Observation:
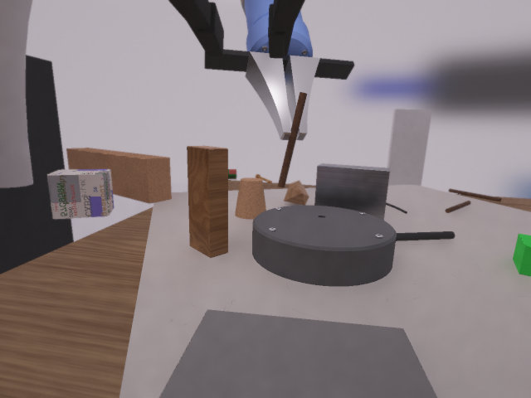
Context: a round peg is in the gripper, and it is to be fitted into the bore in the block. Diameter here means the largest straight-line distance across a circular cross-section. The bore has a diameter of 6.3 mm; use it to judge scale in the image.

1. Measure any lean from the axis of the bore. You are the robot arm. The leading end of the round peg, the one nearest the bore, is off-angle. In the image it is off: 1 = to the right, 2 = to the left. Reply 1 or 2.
2
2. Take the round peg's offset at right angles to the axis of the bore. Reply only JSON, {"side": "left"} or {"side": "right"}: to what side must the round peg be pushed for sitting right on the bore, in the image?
{"side": "right"}
